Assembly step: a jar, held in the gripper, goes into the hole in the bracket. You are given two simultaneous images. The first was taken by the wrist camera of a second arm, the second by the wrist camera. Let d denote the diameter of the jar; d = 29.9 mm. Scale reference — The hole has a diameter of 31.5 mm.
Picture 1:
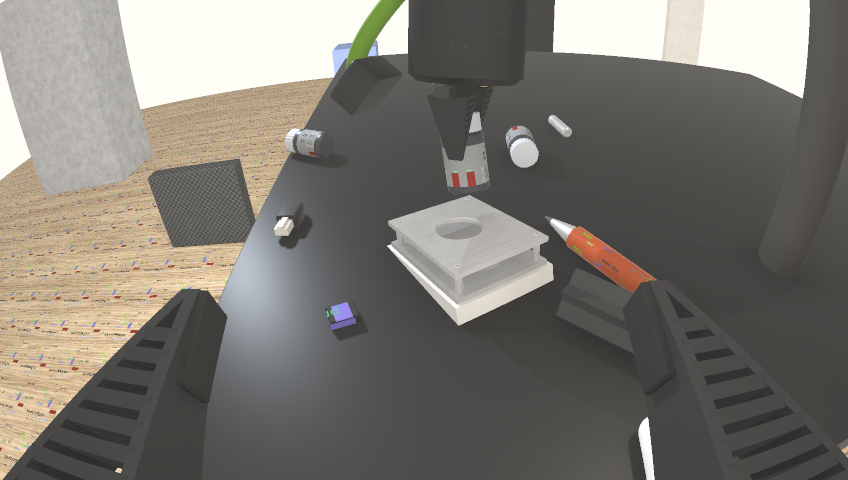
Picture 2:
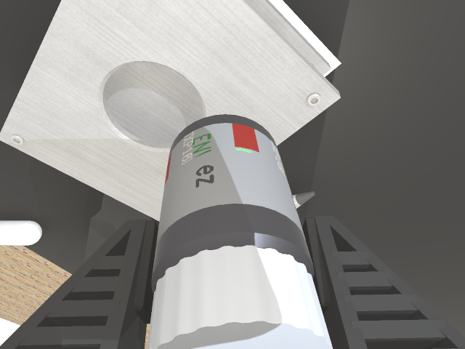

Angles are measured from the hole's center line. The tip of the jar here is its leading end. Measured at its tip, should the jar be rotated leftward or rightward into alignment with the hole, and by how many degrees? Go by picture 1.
Leftward, 4°
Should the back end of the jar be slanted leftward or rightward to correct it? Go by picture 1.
It should be slanted rightward.
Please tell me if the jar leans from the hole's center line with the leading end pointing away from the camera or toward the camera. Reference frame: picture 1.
Toward
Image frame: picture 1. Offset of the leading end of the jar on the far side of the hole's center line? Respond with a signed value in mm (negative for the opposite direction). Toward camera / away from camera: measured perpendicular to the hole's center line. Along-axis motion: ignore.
+22
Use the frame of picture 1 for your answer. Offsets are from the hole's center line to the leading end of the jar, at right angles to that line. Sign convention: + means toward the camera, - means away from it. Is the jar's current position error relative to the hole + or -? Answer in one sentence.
The error is -.
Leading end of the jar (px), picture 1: (469, 190)
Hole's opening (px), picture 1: (459, 227)
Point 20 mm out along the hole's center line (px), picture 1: (457, 200)
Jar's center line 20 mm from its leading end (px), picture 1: (465, 162)
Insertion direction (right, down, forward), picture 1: [0.10, 0.88, 0.47]
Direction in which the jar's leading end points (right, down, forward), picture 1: [0.16, 0.93, 0.34]
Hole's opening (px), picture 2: (152, 111)
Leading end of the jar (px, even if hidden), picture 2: (223, 159)
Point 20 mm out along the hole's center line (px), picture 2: (137, 154)
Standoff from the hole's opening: 18 mm
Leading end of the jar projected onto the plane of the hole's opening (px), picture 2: (227, 120)
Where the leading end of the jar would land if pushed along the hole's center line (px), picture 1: (470, 213)
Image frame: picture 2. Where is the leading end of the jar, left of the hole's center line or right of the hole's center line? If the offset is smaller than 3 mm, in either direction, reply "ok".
Right
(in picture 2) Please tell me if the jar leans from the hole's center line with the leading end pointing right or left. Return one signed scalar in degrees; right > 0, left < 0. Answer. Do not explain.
-5
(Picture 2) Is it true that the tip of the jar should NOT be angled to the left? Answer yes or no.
yes
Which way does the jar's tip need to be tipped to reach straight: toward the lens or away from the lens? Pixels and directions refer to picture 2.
Toward the lens, by 8°.
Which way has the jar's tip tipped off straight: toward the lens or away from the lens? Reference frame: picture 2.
Away from the lens, by 8°.
